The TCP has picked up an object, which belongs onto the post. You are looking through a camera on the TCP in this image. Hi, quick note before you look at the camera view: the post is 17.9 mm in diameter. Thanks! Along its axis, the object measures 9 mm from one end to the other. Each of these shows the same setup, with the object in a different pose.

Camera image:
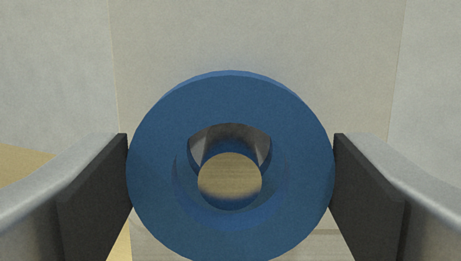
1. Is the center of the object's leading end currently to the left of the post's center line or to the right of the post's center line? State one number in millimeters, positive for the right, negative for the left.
0
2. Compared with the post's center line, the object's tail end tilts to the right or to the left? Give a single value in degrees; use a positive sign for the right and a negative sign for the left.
-0.2
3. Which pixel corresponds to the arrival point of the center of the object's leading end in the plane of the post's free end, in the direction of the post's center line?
[230, 164]
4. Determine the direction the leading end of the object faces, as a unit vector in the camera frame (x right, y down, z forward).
[0.00, -0.30, 0.95]

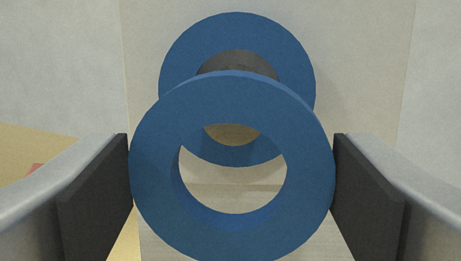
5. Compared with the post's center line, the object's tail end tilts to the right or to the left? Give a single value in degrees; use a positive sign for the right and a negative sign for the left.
-3.3
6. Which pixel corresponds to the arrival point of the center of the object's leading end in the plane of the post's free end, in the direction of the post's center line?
[232, 163]
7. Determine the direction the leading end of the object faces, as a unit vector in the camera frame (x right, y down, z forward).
[0.10, -0.30, 0.95]
